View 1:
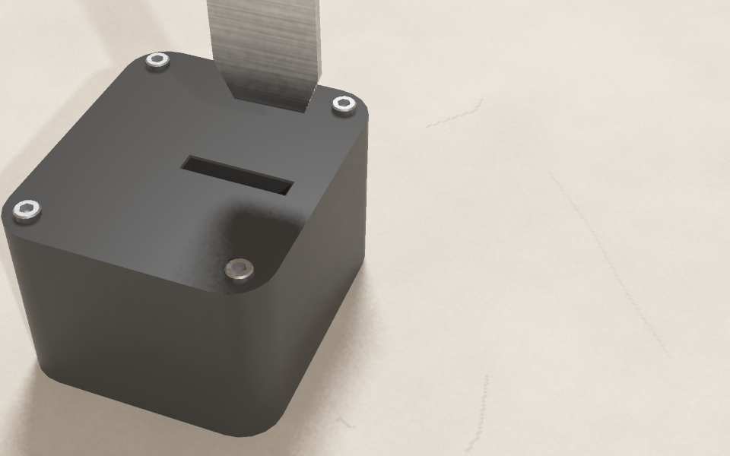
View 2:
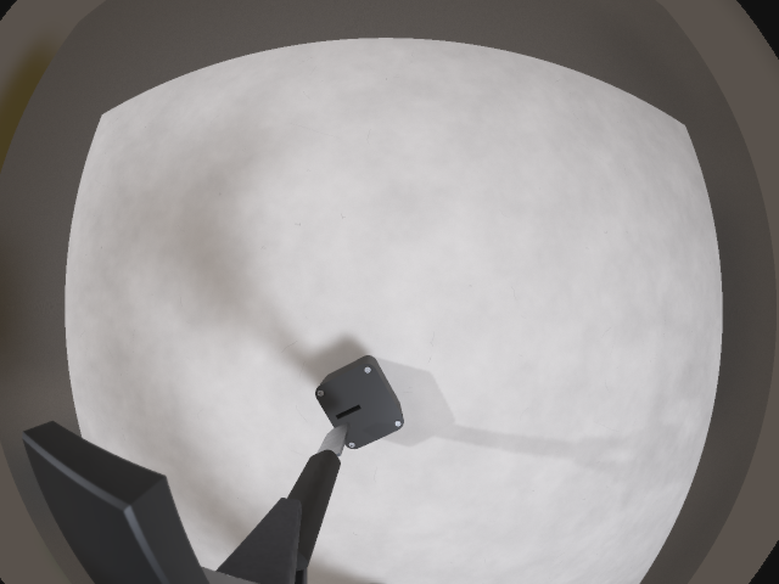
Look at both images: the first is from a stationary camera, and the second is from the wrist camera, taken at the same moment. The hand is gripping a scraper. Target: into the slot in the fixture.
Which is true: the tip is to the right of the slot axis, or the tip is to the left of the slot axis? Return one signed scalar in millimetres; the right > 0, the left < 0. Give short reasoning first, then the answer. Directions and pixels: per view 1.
Tip at (270, 104), slot at (236, 174)
Gap along the axis ≈ 15.5 mm
Pushed straight in, it lands at (273, 174)
Its miss has a component of 36.3 px to the right
Scale that way ≈ 5.6 px/mm
Offset = 36.3 / 5.6 = 6.5 mm
Answer: 6.5

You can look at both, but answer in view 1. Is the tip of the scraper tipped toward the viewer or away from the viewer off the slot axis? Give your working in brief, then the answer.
Tip at (270, 104)
10 mm back along its center line: (266, 56)
If it were straight, that would be at (267, 55)
The difference has a component of 1.4 px toward the viewer
At about 3.48 px/mm, that's 1.4 / 3.48 = 0.4 mm
Its back end leans asin(0.4 / 10) = 2° that way, so its tip points away from the viewer
Answer: away

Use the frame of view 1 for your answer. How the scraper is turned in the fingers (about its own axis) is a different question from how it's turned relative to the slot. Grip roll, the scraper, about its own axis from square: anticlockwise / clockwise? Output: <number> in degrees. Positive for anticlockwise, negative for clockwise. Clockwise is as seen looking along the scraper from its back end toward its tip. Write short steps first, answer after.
Across its tip, its midline runs from (235, 97) to (305, 111)
Square in the fingers, that would run from (247, 86) to (293, 122)
So it's rolled about 31° anticlockwise
Answer: 31

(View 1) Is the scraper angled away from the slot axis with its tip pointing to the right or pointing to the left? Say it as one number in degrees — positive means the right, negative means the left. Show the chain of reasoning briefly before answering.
Tip at (270, 104)
10 mm back along its center line: (266, 56)
If it were straight, that would be at (267, 55)
The difference has a component of 1.5 px to the left
At about 6.1 px/mm, that's 1.5 / 6.1 = 0.2 mm
Its back end leans asin(0.2 / 10) = 1° that way, so its tip points to the right
Answer: 1

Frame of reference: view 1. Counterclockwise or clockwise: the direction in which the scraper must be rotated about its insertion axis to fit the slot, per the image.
clockwise

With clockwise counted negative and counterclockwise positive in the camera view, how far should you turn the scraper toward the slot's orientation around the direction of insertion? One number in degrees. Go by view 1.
-2°

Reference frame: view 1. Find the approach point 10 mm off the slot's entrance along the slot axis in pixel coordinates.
(233, 130)

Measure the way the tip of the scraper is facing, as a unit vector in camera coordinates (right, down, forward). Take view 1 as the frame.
[0.00, 0.70, 0.71]

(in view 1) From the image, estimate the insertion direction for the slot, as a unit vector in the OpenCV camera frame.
[-0.02, 0.73, 0.68]

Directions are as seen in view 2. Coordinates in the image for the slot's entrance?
(348, 412)

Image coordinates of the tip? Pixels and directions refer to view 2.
(340, 426)

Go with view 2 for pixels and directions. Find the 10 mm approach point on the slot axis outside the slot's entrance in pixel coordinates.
(346, 416)

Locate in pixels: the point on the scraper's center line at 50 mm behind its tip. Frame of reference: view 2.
(327, 456)

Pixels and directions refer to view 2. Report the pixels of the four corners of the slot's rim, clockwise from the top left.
(335, 415), (358, 404), (361, 408), (337, 419)

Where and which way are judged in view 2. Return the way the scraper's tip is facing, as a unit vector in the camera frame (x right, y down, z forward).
[0.03, 0.07, 1.00]

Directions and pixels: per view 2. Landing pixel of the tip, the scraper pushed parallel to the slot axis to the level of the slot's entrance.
(343, 418)

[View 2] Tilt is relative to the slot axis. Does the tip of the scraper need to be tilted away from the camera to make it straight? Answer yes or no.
no

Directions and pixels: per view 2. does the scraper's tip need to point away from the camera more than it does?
no
